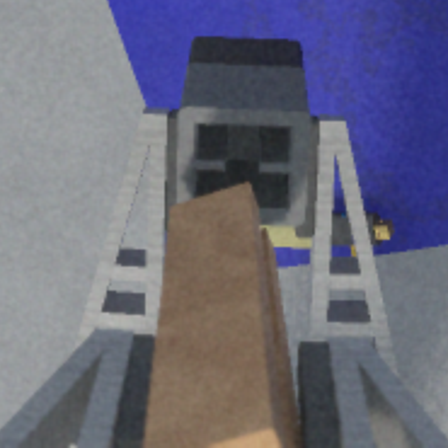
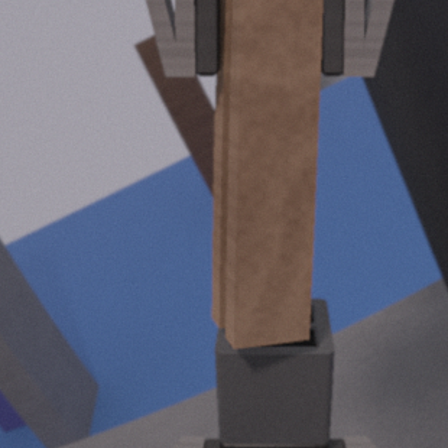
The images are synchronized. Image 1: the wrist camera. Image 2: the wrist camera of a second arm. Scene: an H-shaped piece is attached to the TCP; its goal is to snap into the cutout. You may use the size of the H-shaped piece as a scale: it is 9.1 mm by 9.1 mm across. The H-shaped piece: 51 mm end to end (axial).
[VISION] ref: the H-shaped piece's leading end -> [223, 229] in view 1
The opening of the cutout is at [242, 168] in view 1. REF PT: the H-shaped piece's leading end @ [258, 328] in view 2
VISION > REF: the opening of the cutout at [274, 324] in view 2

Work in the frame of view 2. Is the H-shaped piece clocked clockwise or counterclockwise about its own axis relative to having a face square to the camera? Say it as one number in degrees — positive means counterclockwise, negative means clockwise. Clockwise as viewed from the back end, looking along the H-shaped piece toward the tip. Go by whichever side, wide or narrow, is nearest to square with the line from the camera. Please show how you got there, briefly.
Across its tip, its midline runs from [222, 332] to [294, 324]
Square to the camera, that would run from [220, 327] to [296, 329]
So it's rolled about 20° counterclockwise
Final answer: +20
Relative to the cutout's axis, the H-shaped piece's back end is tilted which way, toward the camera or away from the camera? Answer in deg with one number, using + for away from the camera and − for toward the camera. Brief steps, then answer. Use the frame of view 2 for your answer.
Tip at [258, 328]
30 mm back along its center line: [266, 76]
If it were straight, that would be at [256, 79]
The difference has a component of 4.5 px away from the camera
At about 1.36 px/mm, that's 4.5 / 1.36 = 3.3 mm
Its back end leans asin(3.3 / 30) = 6° that way, so its tip points toward the camera
Final answer: +6
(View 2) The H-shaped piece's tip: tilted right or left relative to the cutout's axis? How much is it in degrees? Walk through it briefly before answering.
Tip at [258, 328]
30 mm back along its center line: [266, 76]
If it were straight, that would be at [256, 79]
The difference has a component of 9.1 px right
At about 9.21 px/mm, that's 9.1 / 9.21 = 1.0 mm
Its back end leans asin(1.0 / 30) = 2° that way, so its tip points left
Final answer: left, 2°
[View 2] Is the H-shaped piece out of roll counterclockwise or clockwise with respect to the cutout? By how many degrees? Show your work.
Across its tip, its midline runs from [222, 332] to [294, 324]
Matched to the cutout, that would run from [220, 327] to [296, 329]
So it's rolled about 21° counterclockwise
Final answer: counterclockwise, 21°
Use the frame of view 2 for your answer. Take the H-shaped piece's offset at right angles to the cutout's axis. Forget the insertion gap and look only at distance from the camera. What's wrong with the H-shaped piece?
Too close to the camera.
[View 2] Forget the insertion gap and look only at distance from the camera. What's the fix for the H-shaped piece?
Move it away from the camera.
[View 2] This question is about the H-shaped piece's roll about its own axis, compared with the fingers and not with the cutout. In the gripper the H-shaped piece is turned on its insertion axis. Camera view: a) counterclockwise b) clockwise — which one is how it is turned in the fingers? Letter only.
a
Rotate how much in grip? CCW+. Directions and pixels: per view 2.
-21°
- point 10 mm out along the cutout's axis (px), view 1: [241, 208]
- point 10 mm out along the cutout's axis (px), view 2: [274, 255]
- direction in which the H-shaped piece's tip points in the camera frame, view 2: [-0.03, 1.00, 0.05]
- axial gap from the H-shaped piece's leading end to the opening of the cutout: 3.1 mm
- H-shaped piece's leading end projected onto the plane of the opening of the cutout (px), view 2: [259, 350]
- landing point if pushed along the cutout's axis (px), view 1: [224, 216]
